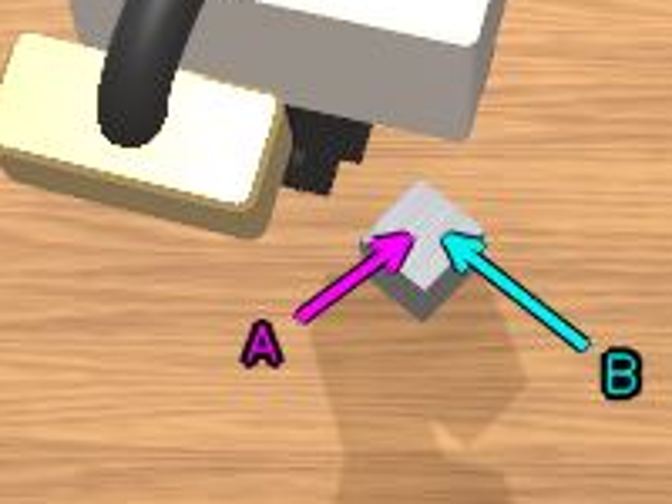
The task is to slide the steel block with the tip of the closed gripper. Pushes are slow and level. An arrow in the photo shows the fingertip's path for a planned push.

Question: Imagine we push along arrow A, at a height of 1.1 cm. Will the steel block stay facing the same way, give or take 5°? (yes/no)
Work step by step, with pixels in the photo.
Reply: The push goes from [301, 316] to [405, 239].
In the photo, it goes mostly right.
The center of mass is at [421, 251].
The push's line passes above the center of mass.
Pushing right, above the center of mass, turns it clockwise.
Answer: no
